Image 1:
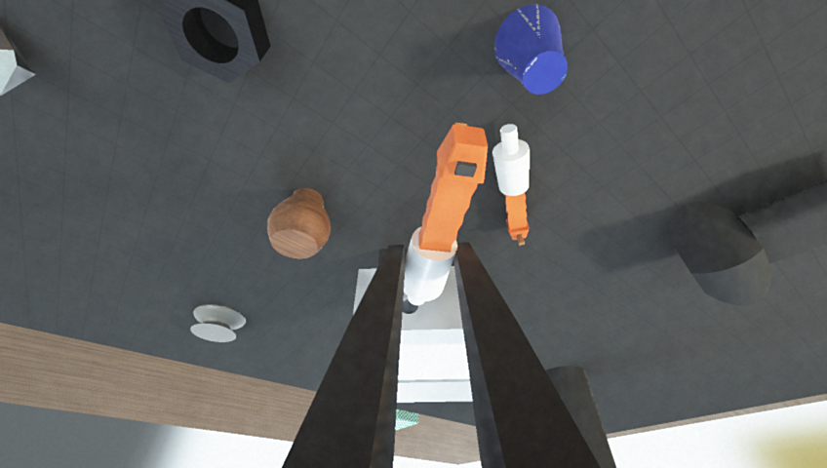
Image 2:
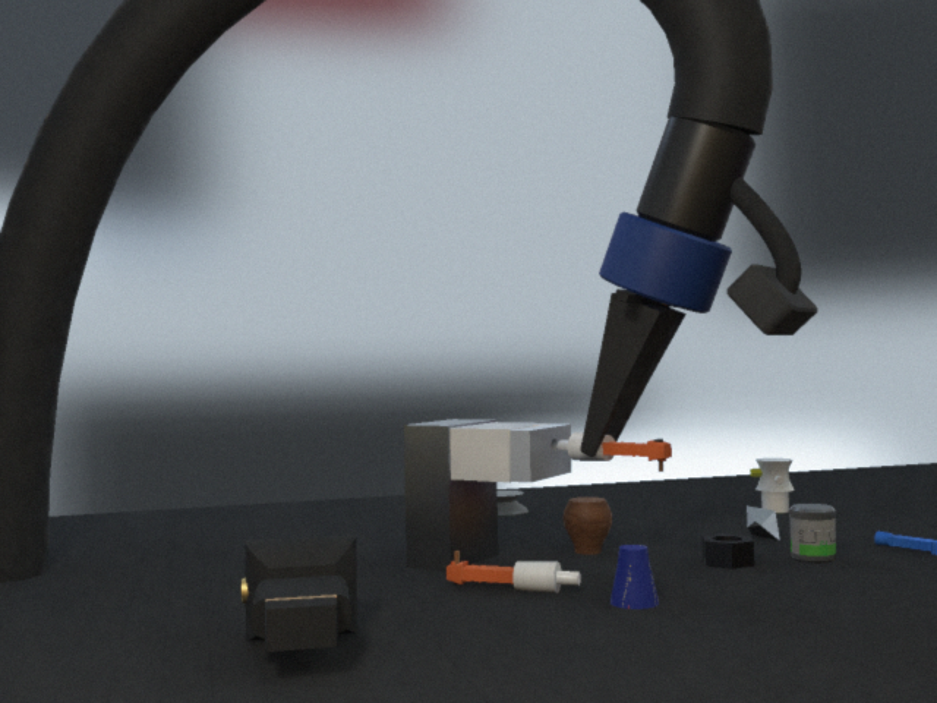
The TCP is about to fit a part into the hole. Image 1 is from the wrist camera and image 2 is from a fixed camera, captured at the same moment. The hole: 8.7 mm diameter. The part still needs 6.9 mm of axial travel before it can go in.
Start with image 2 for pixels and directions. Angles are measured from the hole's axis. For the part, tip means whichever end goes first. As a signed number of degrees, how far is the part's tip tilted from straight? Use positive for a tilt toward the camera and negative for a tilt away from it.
-13°

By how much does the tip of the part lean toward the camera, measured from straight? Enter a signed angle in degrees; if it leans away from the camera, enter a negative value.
-13°

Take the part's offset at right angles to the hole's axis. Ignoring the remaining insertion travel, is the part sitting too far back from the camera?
No.
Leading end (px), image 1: [416, 297]
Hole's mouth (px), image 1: [409, 305]
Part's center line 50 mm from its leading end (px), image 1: [441, 221]
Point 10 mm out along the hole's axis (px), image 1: [407, 293]
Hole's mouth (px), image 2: [554, 445]
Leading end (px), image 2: [560, 445]
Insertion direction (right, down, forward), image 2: [-0.85, 0.03, 0.52]
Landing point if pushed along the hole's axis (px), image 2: [551, 445]
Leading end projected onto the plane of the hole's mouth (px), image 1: [417, 305]

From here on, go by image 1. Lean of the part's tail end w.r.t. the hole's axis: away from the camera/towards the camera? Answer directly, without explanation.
Towards

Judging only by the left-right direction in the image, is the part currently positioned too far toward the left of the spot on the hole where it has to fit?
No

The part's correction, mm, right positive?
-3.6 mm
